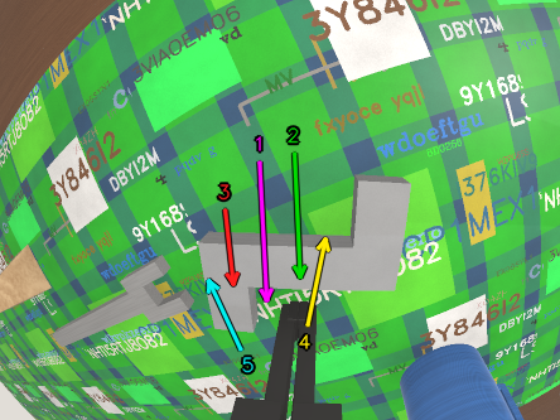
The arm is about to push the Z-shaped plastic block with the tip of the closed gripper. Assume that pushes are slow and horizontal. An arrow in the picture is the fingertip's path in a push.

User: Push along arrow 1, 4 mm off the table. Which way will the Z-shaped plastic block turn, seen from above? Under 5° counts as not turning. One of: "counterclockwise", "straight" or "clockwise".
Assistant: counterclockwise
